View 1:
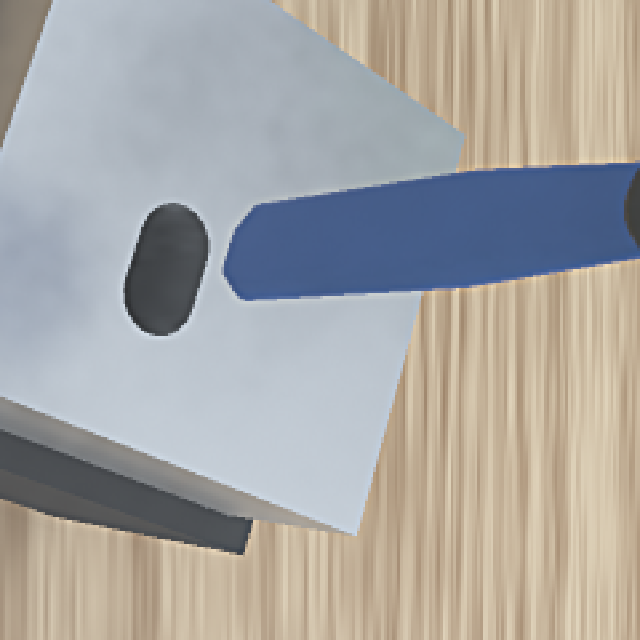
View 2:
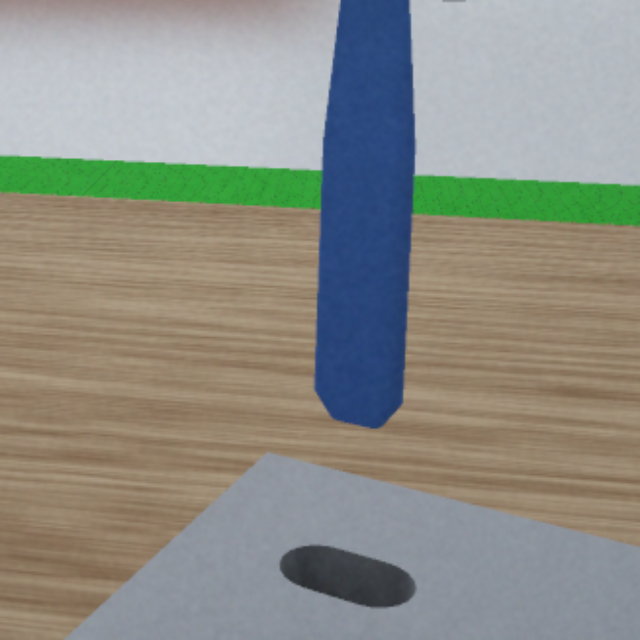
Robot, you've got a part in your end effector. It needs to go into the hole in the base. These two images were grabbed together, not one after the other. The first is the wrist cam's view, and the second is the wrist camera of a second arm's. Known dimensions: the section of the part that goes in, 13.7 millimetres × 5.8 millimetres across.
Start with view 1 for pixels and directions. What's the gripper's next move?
Move the part 3.9 mm to the far side. Then guide it straight in.

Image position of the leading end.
[237, 254]

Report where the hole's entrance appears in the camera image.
[167, 269]

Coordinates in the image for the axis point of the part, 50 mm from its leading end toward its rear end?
[526, 222]

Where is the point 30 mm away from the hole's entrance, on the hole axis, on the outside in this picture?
[292, 256]

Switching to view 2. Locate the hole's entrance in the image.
[346, 575]

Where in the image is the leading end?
[356, 419]

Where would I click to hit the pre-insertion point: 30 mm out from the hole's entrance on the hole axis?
[354, 387]

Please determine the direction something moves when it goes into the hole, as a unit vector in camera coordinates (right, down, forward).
[-0.01, 0.99, 0.17]

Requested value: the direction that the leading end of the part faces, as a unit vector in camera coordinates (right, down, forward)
[-0.01, 0.98, 0.17]

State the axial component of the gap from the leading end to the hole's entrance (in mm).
23.2 mm

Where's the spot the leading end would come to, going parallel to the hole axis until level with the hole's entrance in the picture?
[350, 561]

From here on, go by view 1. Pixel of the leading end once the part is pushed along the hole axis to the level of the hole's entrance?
[145, 264]
